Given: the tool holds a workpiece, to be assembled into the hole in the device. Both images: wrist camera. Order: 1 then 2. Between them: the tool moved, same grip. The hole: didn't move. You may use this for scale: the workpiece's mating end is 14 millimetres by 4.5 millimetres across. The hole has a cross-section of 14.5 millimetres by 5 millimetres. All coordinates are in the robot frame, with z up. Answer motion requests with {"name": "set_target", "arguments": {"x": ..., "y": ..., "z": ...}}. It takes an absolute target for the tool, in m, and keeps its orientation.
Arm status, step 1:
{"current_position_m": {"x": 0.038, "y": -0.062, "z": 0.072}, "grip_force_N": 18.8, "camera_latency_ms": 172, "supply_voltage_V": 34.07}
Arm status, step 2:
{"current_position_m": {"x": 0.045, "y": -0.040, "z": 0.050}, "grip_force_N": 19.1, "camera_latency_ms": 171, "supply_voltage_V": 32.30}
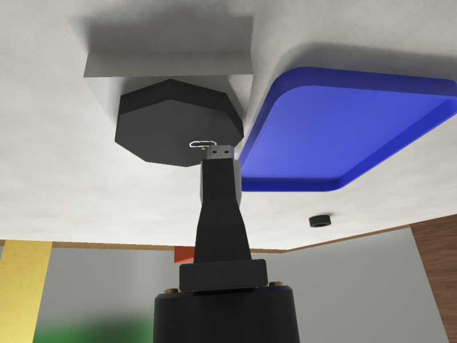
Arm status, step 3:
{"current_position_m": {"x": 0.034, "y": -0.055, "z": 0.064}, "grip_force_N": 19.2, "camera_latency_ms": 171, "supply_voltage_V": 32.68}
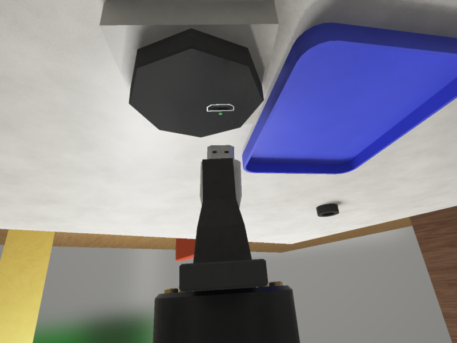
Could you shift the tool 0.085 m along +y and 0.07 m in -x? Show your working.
Now at {"x": 0.034, "y": -0.055, "z": 0.064}
Move by {"x": -0.070, "y": 0.085, "z": 0.000}
x: 0.034 - 0.070 = -0.036
y: -0.055 + 0.085 = 0.030
z: 0.064 + 0.000 = 0.064
Answer: {"name": "set_target", "arguments": {"x": -0.036, "y": 0.030, "z": 0.064}}

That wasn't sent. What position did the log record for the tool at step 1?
{"x": 0.038, "y": -0.062, "z": 0.072}

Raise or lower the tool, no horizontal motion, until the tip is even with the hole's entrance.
{"name": "set_target", "arguments": {"x": 0.034, "y": -0.055, "z": 0.038}}
